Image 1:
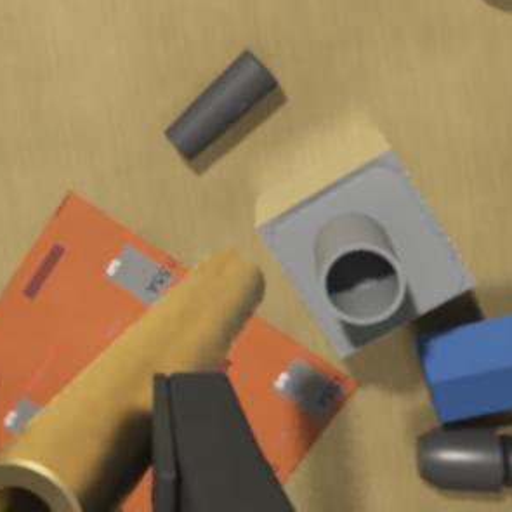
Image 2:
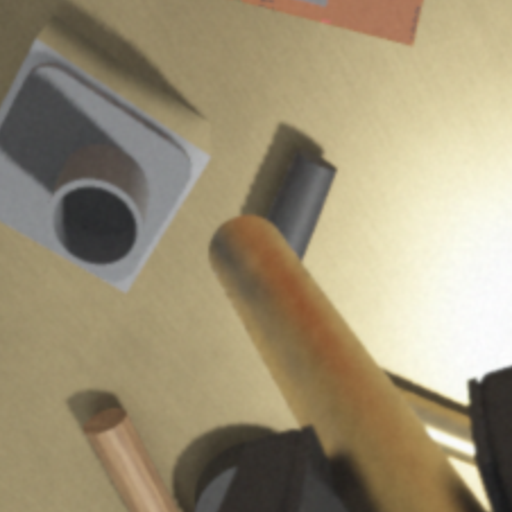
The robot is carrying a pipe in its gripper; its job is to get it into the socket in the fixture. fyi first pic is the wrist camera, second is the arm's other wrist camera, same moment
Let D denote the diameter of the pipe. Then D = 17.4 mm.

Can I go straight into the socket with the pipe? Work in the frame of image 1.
No. Tilt the pipe's back end 9° to the right and 6° away from the viewer, pivoting on its tip. Move the pipe 33.2 mm to the right and 13.2 mm away from the viewer. Then slide it straight in.
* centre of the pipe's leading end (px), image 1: (229, 284)
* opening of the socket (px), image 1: (362, 284)
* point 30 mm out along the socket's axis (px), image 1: (374, 326)
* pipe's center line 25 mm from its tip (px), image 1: (205, 312)
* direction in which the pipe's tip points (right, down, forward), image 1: [0.31, -0.06, 0.95]
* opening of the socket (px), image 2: (95, 226)
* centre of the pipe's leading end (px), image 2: (247, 253)
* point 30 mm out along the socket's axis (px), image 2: (84, 271)
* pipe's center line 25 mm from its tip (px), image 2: (275, 297)
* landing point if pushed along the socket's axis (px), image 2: (242, 209)
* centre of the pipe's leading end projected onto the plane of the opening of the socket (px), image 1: (233, 246)
